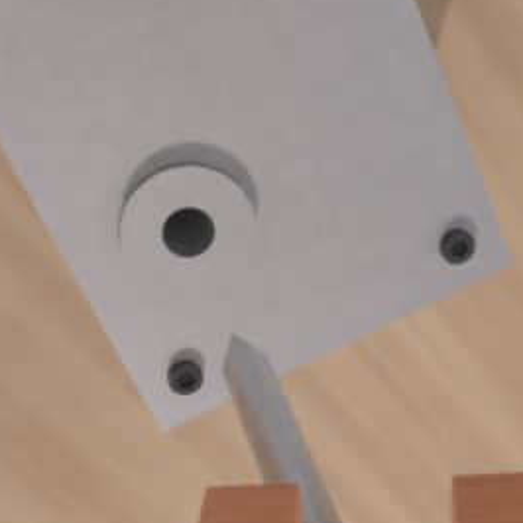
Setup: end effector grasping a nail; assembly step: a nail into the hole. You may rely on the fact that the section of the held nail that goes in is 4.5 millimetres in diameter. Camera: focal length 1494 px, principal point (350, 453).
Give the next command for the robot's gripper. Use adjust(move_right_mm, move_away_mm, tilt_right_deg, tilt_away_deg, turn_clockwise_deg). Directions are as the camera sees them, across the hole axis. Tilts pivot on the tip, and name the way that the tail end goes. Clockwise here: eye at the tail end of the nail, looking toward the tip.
adjust(-0.3, 0.1, 0, 0, 0)

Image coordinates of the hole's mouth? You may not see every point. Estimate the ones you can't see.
(188, 232)

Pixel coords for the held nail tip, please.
(234, 337)

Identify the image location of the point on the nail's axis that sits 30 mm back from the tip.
(300, 501)

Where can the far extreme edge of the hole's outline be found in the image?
(197, 255)

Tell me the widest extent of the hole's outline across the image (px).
53 px

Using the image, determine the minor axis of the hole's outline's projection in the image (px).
50 px

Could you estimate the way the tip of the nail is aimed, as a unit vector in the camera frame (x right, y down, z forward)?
[-0.24, -0.49, 0.84]

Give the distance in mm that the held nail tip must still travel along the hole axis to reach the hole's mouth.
28 mm

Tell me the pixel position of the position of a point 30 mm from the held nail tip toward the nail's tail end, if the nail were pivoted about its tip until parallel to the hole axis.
(299, 501)

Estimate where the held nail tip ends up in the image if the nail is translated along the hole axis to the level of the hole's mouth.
(190, 230)

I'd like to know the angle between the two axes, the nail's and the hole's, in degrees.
0 degrees
